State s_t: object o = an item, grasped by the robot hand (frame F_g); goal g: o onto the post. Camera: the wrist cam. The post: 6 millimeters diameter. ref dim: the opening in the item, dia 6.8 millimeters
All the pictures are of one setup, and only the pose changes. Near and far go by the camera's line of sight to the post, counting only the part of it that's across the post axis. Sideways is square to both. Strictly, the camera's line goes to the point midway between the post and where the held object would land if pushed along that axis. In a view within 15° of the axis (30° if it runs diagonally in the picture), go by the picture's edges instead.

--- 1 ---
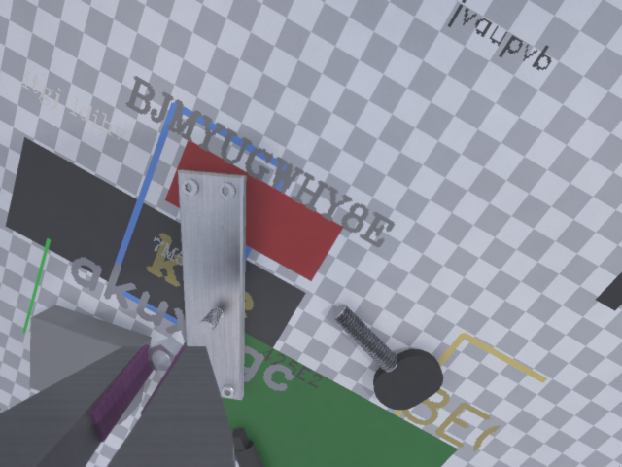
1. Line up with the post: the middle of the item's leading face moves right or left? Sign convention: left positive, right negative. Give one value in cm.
-0.30
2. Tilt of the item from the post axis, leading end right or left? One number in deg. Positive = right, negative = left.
8
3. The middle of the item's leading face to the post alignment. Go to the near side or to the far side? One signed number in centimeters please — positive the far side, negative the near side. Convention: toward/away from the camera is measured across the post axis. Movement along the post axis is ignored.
0.20

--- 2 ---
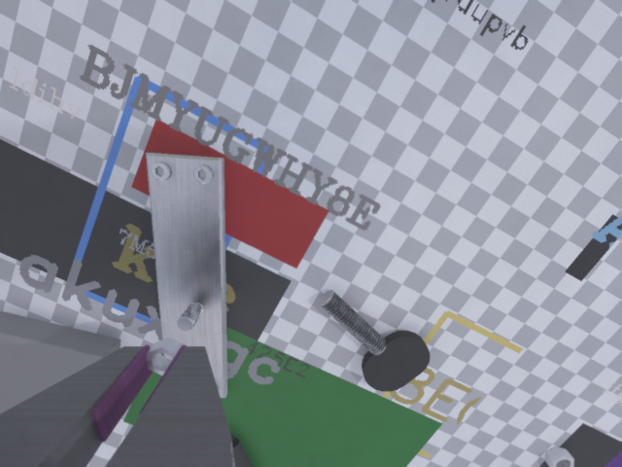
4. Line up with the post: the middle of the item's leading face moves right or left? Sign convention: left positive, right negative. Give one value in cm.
0.12
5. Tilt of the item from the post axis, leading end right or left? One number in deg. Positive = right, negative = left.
-1
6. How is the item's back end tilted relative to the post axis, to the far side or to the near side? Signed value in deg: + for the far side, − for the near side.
2
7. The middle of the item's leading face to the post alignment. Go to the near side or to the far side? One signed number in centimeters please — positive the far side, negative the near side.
-0.17

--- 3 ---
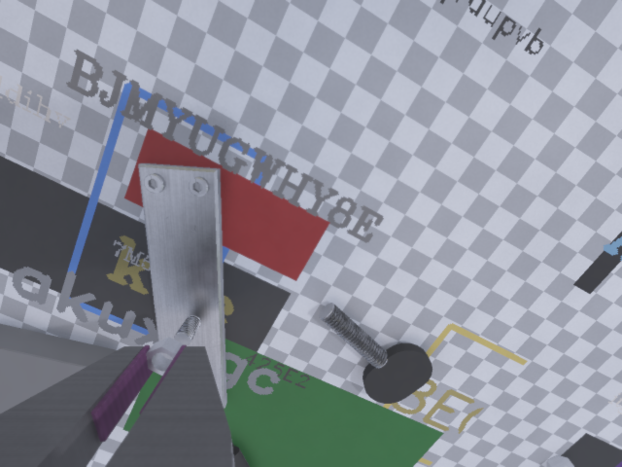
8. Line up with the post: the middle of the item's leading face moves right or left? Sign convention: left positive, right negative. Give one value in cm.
-0.10
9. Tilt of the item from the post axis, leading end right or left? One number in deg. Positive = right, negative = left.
1
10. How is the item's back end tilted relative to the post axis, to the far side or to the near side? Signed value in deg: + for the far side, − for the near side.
0
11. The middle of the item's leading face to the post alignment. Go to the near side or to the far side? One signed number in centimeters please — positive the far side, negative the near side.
0.15

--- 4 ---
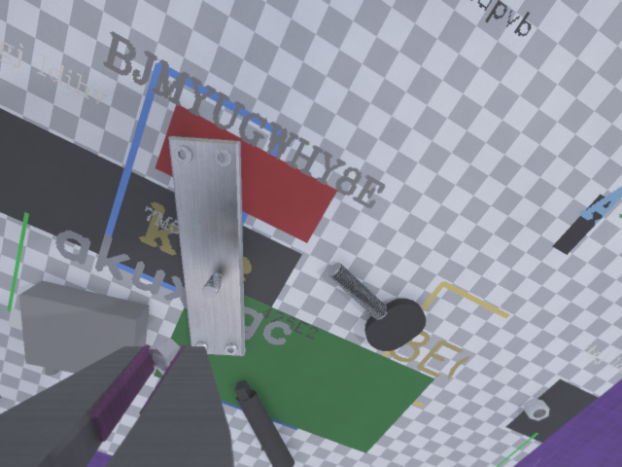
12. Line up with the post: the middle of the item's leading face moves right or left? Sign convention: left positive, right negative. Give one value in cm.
0.00
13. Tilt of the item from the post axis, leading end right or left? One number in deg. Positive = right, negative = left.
22
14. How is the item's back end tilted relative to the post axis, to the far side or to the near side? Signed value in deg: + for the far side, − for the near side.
17
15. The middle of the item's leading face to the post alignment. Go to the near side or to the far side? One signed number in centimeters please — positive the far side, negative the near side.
-0.43

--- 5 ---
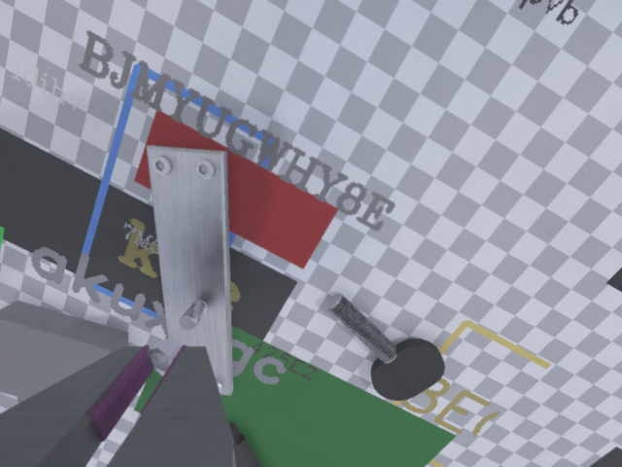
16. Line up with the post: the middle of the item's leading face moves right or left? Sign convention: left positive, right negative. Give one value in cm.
0.18
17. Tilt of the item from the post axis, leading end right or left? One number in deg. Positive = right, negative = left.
10
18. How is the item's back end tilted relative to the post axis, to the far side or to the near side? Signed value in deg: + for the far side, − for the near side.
10
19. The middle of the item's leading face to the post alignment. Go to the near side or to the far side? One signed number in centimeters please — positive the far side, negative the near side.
-0.29

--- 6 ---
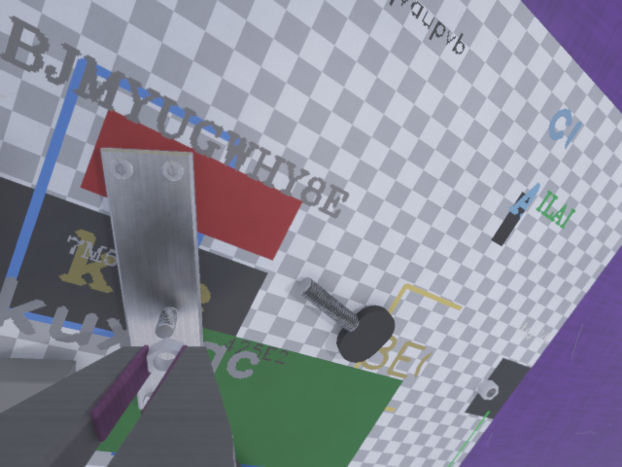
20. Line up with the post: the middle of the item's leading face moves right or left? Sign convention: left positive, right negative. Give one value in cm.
0.28
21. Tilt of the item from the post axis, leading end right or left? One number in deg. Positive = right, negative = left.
0
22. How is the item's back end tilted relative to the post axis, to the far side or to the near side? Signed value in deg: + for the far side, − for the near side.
0
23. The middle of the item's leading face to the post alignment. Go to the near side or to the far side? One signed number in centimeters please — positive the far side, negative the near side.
-0.22

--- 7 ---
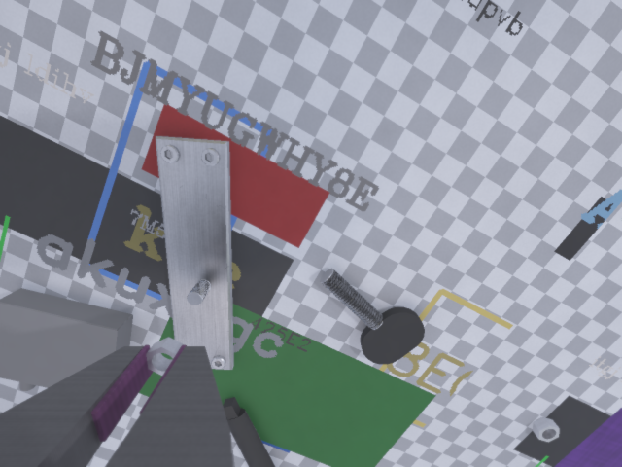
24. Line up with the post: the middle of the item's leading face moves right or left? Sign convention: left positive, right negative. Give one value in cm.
0.35
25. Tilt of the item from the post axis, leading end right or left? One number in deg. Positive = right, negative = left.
0
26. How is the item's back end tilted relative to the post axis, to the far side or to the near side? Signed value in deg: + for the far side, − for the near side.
0
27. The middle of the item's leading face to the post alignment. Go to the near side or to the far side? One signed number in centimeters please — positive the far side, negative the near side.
-0.53

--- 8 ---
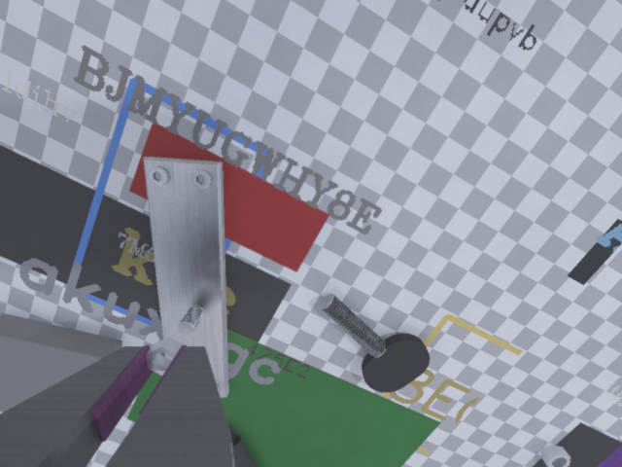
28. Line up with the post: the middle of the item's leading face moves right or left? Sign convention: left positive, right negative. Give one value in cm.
0.00
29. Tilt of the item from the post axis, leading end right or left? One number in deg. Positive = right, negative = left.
0
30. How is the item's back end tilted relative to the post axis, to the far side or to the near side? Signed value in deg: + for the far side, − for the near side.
0
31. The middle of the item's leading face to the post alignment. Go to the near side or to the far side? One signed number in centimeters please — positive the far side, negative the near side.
0.00
